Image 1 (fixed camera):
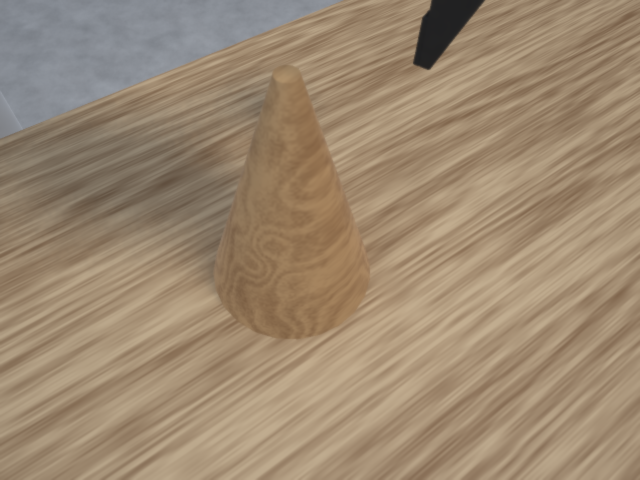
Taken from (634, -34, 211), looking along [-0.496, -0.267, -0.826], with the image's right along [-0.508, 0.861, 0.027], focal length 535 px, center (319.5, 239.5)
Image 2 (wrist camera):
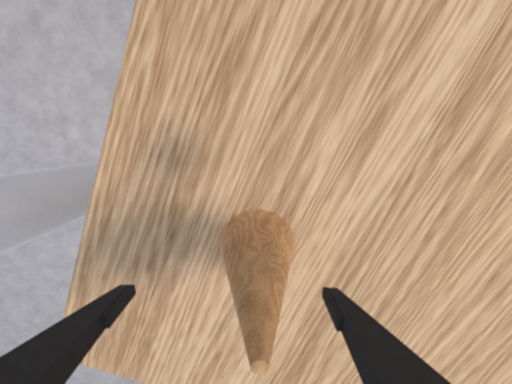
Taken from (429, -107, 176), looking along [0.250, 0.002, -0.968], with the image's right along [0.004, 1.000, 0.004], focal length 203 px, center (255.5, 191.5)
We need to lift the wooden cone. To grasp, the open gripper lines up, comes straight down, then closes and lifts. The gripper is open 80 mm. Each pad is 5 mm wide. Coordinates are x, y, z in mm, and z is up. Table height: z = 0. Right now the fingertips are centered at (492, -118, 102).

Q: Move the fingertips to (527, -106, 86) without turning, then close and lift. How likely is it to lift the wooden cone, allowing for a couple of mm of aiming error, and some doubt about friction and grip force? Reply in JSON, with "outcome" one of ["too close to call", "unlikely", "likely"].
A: {"outcome": "likely"}
